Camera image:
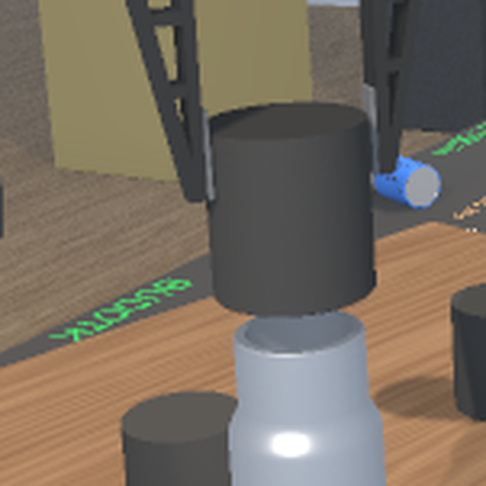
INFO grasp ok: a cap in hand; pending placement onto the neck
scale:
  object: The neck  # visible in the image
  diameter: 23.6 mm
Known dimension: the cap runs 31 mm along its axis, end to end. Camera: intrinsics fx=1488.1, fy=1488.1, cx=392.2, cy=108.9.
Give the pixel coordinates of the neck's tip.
(298,329)
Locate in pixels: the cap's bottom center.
(295,289)
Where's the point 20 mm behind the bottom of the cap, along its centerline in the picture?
(287,180)
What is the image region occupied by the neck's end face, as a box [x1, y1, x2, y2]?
[235, 307, 362, 353]
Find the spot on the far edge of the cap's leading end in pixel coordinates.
(293,263)
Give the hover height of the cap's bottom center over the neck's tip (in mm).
7
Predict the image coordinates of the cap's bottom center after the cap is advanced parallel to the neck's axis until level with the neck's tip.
(297,328)
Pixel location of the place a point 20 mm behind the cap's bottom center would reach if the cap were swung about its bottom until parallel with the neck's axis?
(287,180)
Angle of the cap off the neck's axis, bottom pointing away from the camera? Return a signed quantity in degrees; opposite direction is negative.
0.0
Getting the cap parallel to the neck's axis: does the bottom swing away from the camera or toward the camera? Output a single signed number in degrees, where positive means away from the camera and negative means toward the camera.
0.0
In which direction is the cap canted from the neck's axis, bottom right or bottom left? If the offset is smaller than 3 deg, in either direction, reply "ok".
ok
